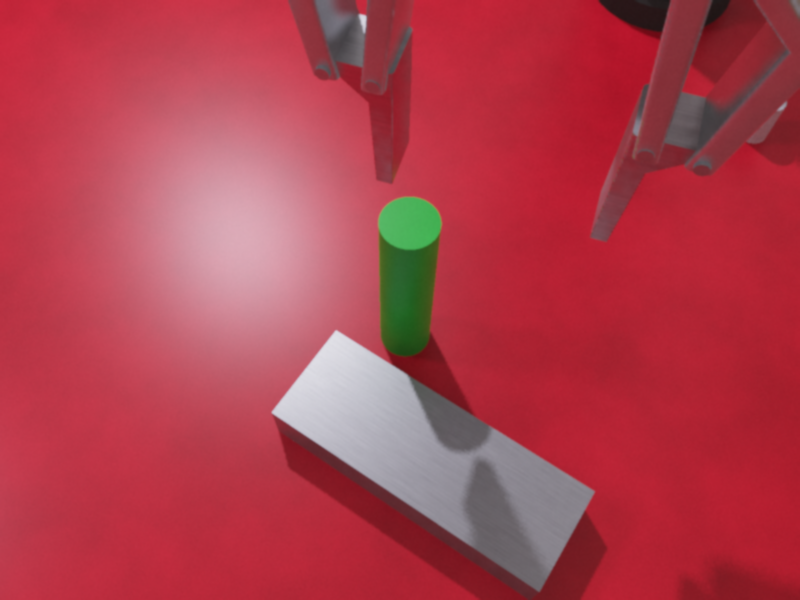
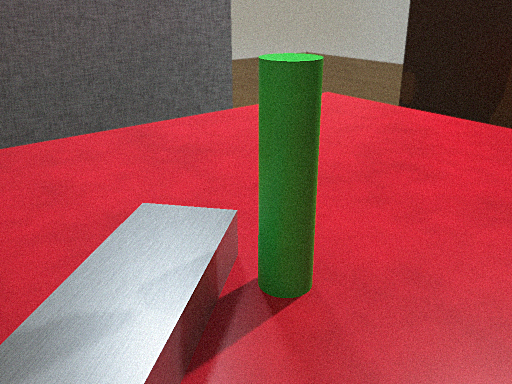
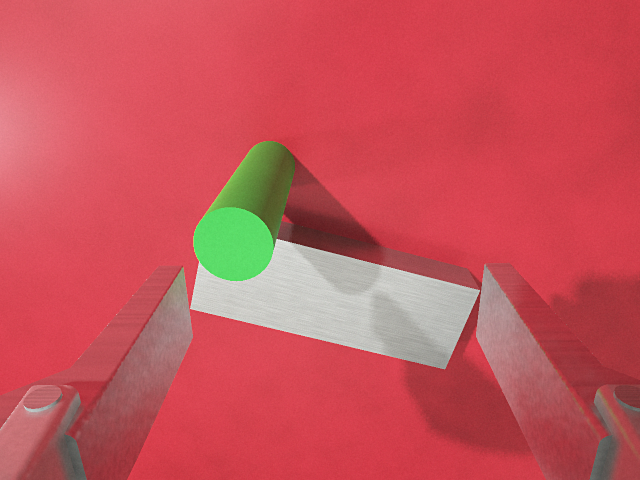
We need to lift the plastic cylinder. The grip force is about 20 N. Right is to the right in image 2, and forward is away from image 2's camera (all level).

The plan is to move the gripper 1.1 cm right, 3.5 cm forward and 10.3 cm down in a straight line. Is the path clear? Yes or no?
Yes
